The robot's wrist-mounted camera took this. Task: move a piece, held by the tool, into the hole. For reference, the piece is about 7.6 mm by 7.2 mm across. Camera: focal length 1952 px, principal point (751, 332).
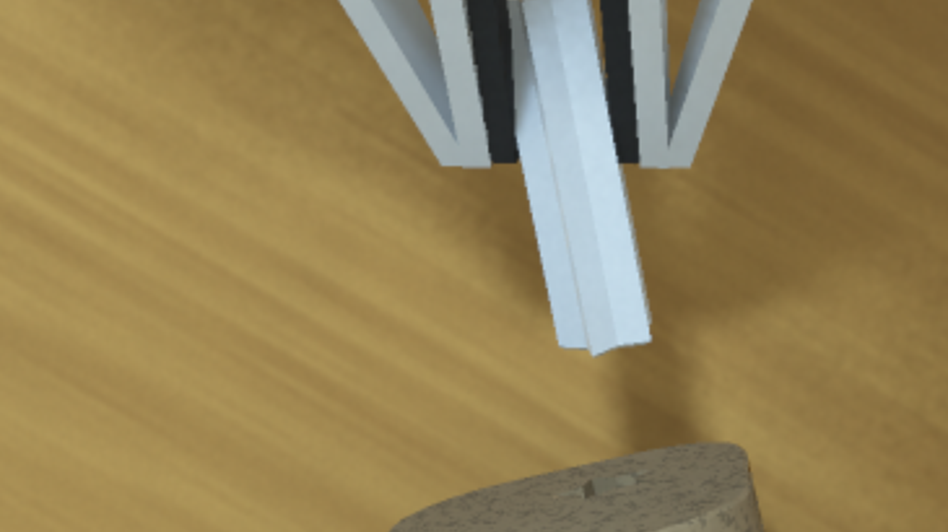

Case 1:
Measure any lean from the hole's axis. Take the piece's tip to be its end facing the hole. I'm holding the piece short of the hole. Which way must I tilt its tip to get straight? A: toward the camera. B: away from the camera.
A
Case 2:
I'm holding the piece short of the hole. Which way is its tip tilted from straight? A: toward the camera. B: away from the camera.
B
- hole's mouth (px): (605, 484)
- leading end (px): (611, 342)
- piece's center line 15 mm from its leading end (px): (574, 153)
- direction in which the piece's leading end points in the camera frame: [0.16, 0.94, 0.30]
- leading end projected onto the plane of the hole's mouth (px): (642, 476)
